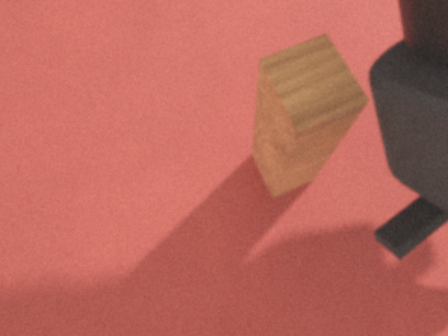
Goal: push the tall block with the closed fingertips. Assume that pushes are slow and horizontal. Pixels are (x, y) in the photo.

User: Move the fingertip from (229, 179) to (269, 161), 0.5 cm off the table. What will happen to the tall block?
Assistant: It slides, and turns clockwise by about 25° (seen from above).
